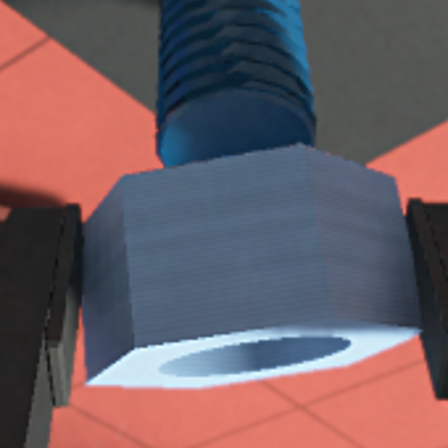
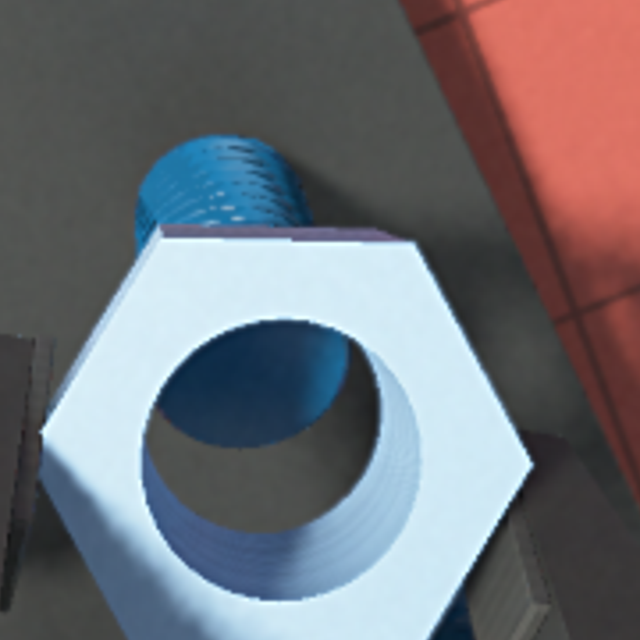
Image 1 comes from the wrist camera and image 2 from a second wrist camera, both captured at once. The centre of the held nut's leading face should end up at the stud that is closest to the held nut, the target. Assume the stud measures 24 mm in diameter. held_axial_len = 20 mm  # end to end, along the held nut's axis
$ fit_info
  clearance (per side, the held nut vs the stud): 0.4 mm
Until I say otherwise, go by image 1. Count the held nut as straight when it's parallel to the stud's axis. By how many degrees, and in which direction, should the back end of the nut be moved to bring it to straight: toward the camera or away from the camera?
21°, toward the camera
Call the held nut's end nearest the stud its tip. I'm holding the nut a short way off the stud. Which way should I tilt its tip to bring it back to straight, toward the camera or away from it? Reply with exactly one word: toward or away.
away
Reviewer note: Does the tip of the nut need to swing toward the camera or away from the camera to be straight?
The tip needs to swing 21° away from the camera.
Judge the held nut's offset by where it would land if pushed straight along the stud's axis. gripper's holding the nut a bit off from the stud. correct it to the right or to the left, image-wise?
to the right
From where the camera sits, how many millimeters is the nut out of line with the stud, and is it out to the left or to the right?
0.9 mm, to the left
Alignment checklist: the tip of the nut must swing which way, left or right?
right
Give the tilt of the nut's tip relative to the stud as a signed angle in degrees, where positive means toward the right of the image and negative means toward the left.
-5°
